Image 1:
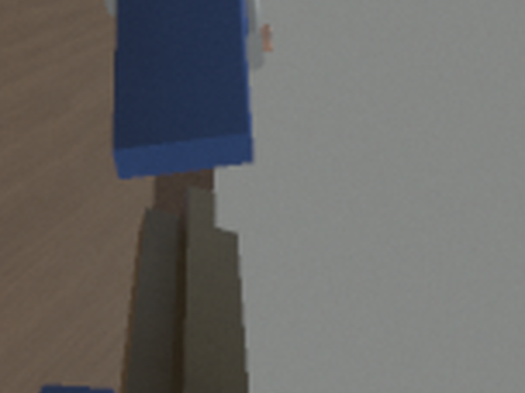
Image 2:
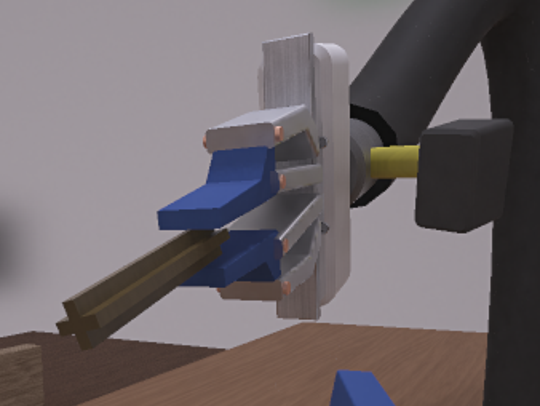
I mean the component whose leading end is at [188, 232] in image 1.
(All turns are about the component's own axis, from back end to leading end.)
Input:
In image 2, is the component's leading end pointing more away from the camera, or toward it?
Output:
toward
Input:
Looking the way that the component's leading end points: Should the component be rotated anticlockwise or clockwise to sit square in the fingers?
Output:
anticlockwise
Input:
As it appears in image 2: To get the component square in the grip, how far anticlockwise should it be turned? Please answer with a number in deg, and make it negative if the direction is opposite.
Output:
-14
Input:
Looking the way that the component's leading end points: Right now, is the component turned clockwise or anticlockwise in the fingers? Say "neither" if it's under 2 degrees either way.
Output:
clockwise
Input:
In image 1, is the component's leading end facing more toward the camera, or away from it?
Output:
away
